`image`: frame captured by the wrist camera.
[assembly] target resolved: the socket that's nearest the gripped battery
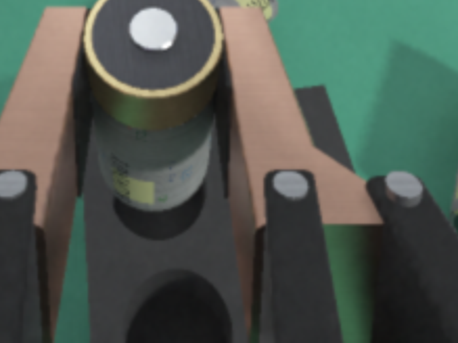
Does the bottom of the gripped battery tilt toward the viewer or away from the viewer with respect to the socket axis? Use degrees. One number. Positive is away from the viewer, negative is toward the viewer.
-0.7

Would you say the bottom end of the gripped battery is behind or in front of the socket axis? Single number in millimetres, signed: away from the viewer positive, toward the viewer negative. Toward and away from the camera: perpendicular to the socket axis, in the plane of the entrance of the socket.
-8.2

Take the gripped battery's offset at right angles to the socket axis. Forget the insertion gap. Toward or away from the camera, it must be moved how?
Away from the camera

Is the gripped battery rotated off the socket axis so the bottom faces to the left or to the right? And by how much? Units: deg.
0.4 degrees left

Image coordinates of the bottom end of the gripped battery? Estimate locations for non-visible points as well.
(153, 152)

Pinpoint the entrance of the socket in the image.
(158, 187)

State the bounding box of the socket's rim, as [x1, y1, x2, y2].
[110, 139, 205, 240]

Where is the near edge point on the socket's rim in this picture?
(158, 240)

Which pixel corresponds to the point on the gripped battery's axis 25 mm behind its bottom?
(153, 99)

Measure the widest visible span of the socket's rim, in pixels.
101

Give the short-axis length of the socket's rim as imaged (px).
95

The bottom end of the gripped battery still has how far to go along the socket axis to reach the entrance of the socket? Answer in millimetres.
41.7 mm

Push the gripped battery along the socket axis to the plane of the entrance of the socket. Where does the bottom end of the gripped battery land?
(154, 218)
